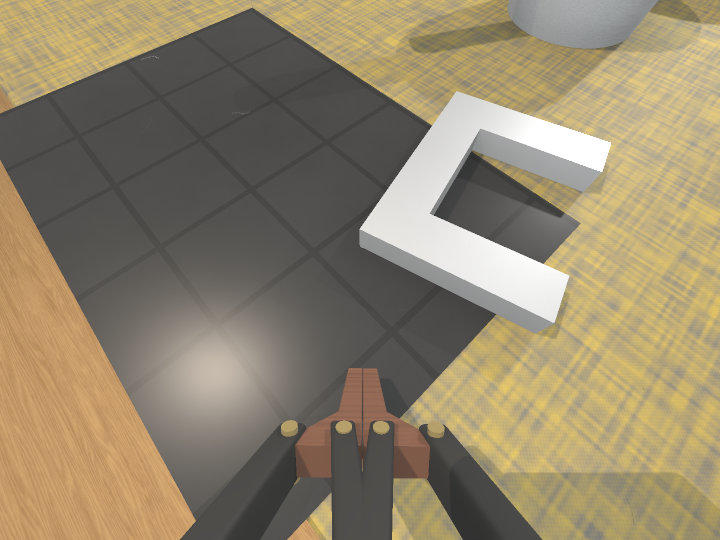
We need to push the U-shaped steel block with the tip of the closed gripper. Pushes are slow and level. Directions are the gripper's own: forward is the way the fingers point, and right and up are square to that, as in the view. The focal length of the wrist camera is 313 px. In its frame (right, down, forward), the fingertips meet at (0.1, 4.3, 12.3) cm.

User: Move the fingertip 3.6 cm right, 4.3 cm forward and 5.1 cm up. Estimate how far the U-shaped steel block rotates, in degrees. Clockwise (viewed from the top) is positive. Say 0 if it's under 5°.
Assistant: 0

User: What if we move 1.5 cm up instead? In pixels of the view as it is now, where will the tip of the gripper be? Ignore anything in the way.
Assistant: (362, 344)

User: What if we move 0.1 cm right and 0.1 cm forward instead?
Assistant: (365, 379)
